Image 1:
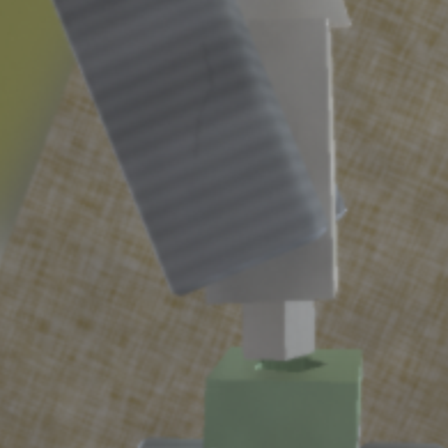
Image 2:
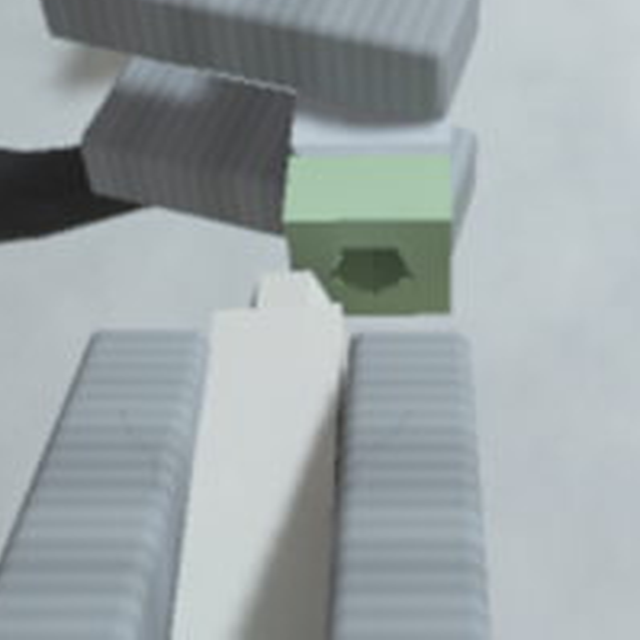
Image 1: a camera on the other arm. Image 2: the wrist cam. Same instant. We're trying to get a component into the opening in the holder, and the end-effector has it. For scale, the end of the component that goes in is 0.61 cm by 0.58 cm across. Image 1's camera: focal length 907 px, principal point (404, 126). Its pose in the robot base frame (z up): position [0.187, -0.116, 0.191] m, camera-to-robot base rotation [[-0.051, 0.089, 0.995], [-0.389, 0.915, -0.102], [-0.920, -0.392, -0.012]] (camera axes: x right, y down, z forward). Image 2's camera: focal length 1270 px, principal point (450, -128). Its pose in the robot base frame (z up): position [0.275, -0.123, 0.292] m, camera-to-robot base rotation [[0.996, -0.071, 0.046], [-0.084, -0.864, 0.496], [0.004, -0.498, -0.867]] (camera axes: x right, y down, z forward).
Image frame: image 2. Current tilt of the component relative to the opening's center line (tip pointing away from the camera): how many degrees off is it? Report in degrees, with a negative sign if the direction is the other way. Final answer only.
3
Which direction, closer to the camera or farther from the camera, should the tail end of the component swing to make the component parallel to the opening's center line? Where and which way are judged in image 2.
Farther
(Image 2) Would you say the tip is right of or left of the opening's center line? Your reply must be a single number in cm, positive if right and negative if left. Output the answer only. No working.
-0.61
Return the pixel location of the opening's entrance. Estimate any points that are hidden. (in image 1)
(289, 363)
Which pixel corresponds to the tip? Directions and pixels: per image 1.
(277, 353)
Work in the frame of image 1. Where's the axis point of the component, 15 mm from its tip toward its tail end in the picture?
(272, 175)
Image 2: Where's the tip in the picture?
(288, 292)
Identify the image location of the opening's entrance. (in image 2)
(370, 270)
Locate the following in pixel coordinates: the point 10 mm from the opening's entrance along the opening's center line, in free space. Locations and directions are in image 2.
(365, 391)
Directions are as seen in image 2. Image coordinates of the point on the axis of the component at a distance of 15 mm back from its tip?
(274, 485)
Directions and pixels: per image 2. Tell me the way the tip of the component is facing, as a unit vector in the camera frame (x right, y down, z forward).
[-0.04, -0.58, 0.82]
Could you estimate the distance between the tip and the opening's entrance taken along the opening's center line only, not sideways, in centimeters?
0.22
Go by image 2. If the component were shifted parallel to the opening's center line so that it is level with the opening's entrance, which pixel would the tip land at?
(291, 267)
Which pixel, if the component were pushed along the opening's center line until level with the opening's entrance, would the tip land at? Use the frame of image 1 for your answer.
(276, 380)
